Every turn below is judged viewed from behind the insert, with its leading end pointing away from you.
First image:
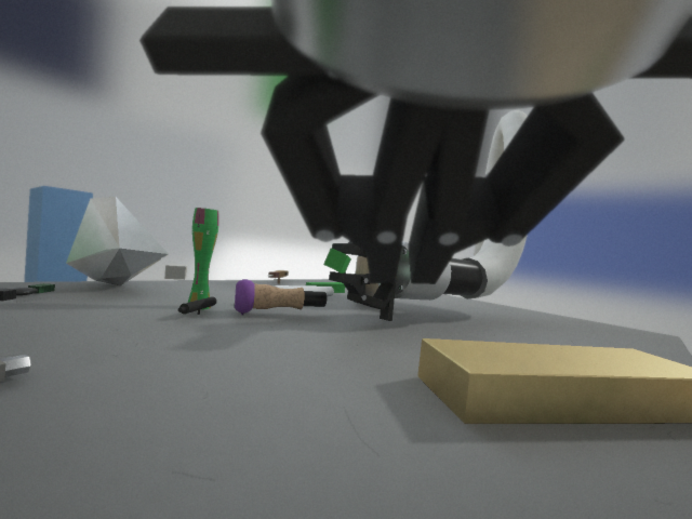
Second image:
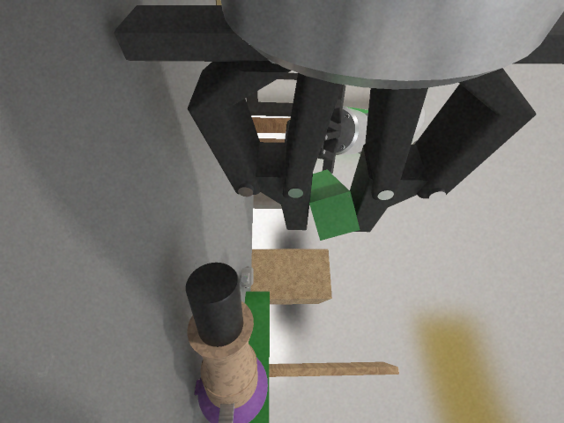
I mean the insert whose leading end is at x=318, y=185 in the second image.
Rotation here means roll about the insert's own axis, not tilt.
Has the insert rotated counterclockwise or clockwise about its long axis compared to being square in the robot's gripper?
counterclockwise

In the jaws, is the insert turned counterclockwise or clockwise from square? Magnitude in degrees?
18° counterclockwise

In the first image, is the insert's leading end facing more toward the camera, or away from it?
toward
